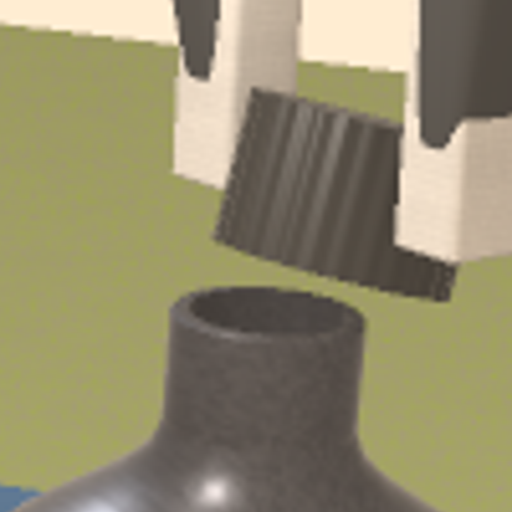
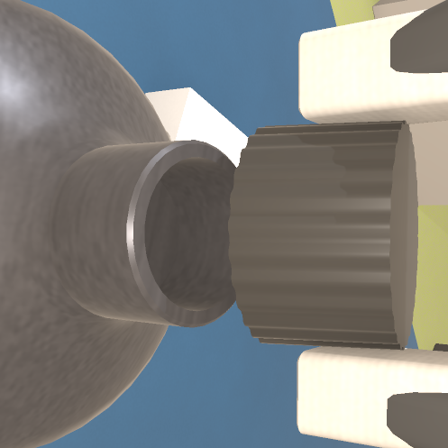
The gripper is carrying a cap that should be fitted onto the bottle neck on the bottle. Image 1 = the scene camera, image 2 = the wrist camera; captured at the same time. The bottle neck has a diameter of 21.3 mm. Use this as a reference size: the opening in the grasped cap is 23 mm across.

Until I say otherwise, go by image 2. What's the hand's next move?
Tilt the cap's tail end 15° toward the camera, pivoting on its leading end. Move the cap 9 mm toward the camera. Then push it straight on.

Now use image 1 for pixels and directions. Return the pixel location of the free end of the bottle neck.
(268, 312)

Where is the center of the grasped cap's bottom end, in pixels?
(330, 270)

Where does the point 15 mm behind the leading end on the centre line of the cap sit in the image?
(367, 134)

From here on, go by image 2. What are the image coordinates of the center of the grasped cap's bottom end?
(272, 236)

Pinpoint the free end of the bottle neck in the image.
(202, 234)

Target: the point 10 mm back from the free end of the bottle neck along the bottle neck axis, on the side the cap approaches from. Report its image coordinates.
(275, 236)

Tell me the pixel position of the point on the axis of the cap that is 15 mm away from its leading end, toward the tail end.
(392, 236)

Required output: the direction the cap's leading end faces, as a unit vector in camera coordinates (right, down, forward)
[-0.97, -0.02, 0.23]

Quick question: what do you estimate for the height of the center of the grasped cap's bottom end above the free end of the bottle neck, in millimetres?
4 mm

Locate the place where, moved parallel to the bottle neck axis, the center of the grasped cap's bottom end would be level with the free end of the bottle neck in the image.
(248, 235)

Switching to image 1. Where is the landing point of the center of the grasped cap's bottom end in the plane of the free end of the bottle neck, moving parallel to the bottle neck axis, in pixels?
(327, 302)

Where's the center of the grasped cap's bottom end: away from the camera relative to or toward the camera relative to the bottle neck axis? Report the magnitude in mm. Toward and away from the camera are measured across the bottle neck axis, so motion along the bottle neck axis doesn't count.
away, 6 mm
